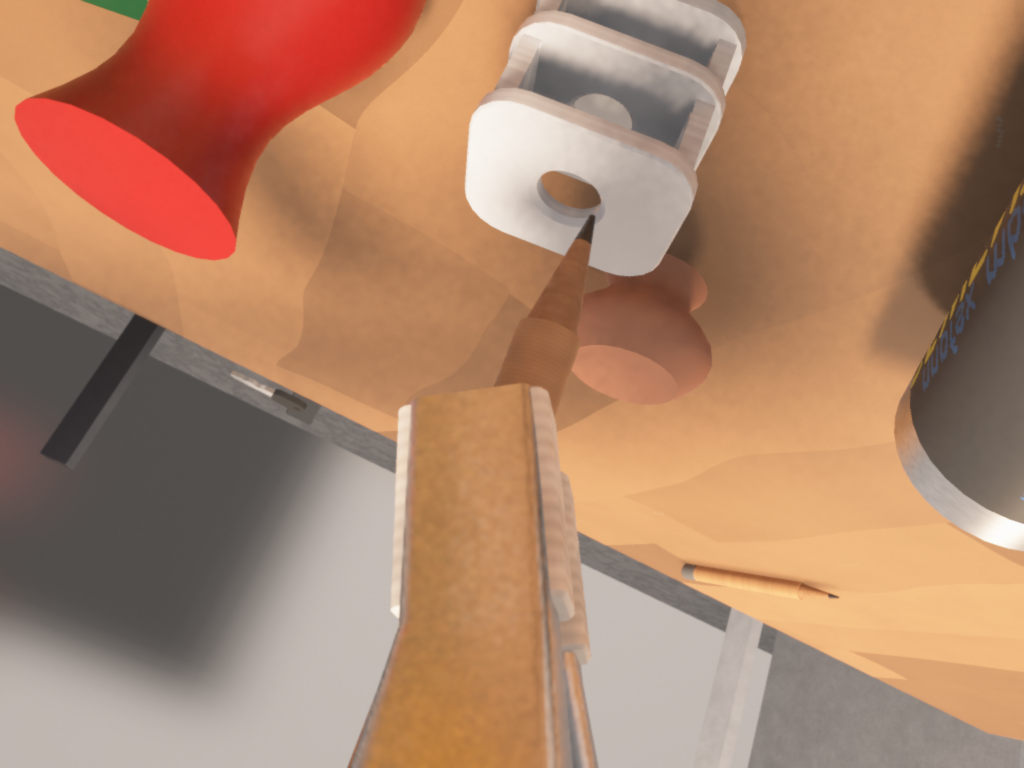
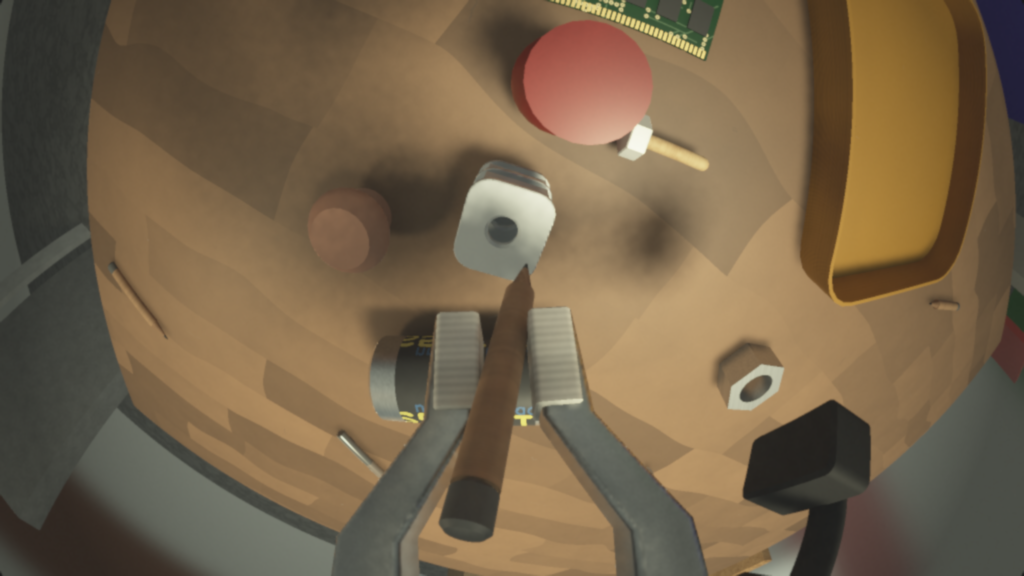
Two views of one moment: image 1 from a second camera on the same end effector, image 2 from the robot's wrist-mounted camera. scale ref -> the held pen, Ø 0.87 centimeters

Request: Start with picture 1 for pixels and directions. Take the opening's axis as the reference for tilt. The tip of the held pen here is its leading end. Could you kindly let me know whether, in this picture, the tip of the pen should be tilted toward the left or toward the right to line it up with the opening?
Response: The tip should be tilted toward the right.

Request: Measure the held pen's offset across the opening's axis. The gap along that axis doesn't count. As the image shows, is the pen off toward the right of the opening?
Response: Yes

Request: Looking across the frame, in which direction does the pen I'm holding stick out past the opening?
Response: To the right.

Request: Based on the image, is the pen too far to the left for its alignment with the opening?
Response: No

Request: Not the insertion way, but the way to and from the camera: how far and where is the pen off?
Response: 10.6 mm too close to the camera

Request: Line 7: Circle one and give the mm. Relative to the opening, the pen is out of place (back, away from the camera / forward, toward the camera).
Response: Forward, toward the camera, 10.6 mm

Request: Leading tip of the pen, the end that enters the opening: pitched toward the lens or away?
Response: Toward the lens

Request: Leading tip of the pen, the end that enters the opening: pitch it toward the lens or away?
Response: Away
